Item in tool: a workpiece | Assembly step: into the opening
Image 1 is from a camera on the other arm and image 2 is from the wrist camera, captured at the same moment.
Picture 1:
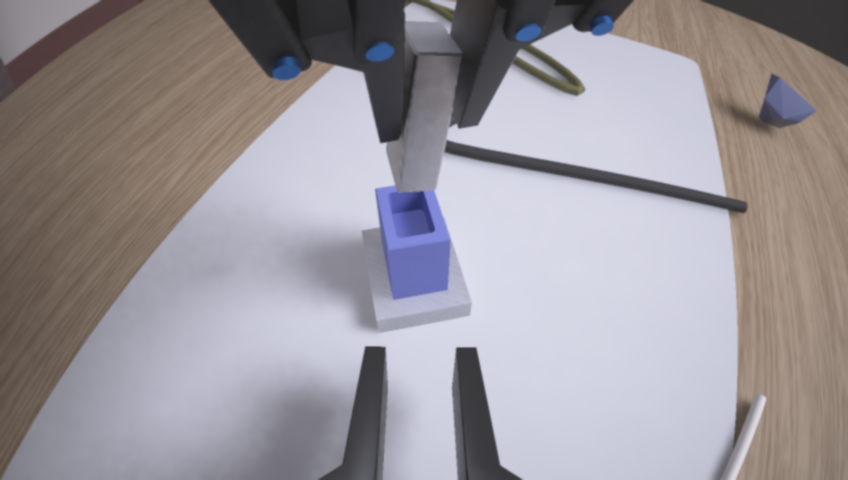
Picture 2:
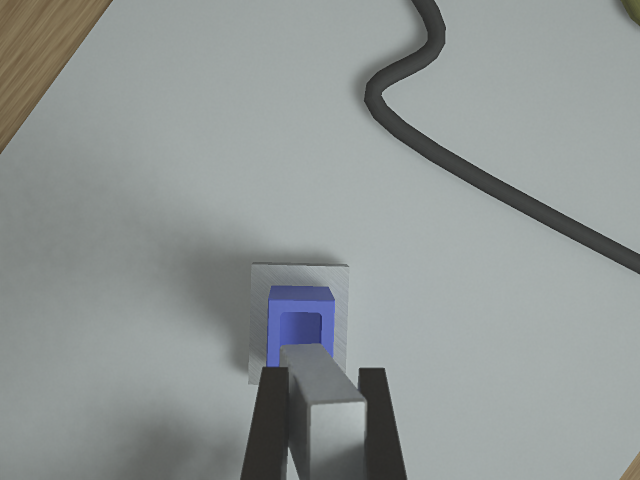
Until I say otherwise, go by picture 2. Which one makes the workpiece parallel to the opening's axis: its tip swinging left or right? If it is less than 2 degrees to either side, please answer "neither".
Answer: right
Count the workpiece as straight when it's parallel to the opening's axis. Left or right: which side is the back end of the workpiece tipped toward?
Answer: Right
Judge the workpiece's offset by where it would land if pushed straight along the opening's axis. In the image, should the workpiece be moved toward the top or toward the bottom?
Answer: Top
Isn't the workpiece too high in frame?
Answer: No
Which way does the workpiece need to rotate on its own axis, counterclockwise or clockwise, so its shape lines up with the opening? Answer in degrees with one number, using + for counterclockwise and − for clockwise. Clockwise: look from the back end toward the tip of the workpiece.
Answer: -1
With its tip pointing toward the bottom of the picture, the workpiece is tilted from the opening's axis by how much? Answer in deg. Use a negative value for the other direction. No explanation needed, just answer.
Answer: 0
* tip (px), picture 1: (409, 169)
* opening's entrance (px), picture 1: (410, 211)
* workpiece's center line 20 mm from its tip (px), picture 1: (418, 112)
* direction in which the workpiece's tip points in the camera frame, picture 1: [-0.13, 0.65, 0.75]
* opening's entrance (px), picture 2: (300, 346)
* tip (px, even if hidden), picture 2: (300, 380)
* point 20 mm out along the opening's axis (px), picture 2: (301, 365)
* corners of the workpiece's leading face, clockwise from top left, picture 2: (281, 346), (320, 345), (319, 413), (280, 416)
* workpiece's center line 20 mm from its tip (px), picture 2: (315, 408)
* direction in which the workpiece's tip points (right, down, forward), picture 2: [-0.21, -0.05, 0.98]
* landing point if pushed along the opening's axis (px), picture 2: (299, 358)
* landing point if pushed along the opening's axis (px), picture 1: (412, 219)
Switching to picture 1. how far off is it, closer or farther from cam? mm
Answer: closer, 3.5 mm
